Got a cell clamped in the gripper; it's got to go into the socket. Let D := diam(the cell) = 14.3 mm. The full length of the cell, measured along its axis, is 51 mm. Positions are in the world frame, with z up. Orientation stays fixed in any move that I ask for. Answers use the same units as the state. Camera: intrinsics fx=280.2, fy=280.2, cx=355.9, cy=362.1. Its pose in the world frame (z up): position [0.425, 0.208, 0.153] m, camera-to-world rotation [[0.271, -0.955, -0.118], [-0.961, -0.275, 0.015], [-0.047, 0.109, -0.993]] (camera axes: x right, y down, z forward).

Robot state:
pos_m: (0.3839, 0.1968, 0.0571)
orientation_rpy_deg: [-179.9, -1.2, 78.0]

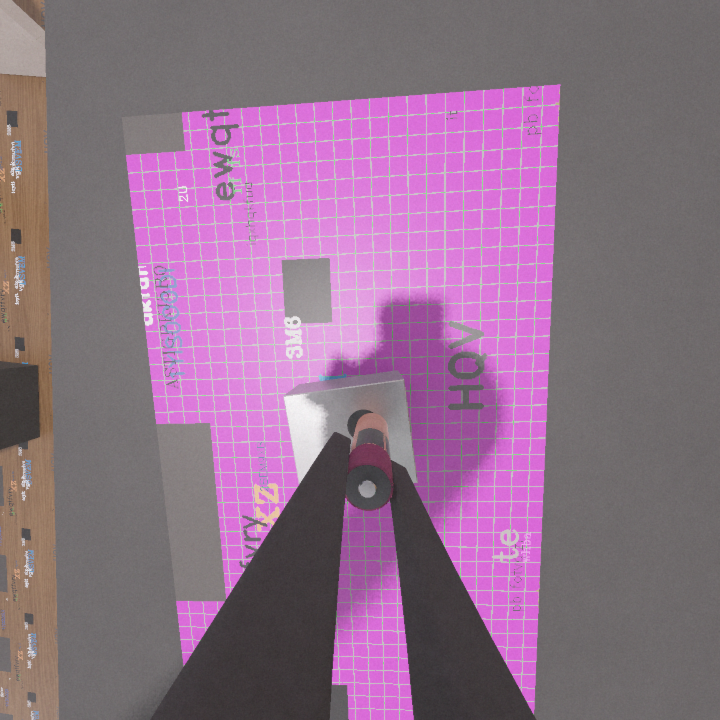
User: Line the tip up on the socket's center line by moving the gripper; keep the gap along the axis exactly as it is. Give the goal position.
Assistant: (0.3838, 0.2006, 0.0571)
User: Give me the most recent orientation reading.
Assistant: [-179.9, -1.2, 78.0]
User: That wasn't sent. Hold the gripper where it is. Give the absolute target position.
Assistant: (0.3839, 0.1968, 0.0571)
